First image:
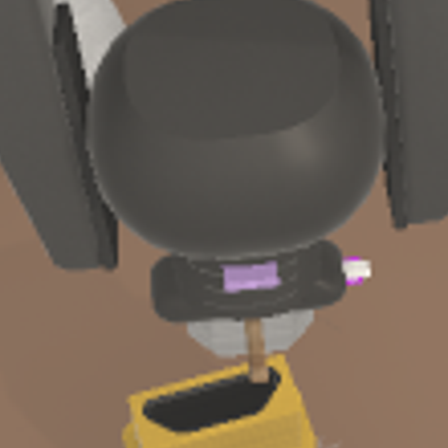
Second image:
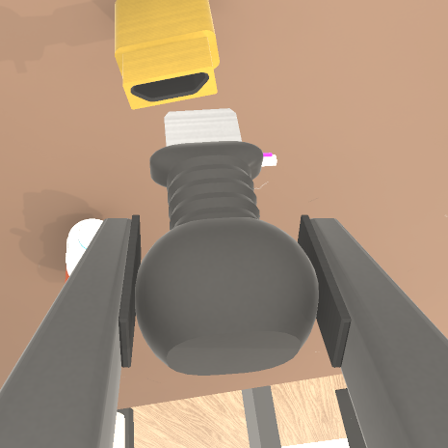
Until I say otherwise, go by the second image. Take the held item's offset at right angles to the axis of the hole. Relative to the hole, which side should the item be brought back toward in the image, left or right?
Left
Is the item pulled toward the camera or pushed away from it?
pulled
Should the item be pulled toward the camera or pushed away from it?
pushed
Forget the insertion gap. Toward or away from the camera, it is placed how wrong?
Too much toward the camera
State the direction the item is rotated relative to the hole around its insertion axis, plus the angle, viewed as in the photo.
clockwise, 10.5°
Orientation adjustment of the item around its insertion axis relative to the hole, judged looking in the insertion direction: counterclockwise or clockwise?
counterclockwise
